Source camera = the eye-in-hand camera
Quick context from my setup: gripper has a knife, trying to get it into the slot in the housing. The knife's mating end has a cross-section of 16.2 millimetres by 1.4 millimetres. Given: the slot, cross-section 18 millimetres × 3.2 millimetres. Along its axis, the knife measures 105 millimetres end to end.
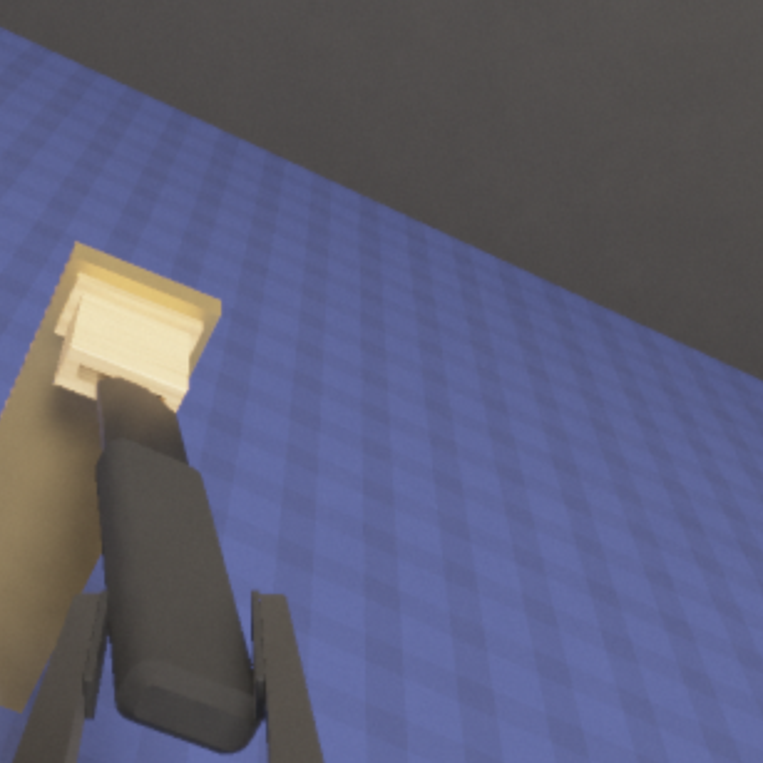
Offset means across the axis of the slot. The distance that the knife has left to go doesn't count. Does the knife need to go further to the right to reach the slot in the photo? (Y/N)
N
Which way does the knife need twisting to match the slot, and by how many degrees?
Counterclockwise, 3.8°
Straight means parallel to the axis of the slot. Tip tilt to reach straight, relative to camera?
8.6° toward the camera.
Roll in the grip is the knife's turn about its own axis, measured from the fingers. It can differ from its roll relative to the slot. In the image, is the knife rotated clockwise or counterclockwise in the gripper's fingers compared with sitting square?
clockwise
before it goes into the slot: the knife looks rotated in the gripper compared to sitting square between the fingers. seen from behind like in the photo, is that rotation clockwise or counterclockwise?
clockwise
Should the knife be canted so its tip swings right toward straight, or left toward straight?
Right
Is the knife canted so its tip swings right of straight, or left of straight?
Left
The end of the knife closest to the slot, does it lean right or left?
It leans left.
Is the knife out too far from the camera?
No
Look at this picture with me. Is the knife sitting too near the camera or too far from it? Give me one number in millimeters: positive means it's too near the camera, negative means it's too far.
+1.7 mm
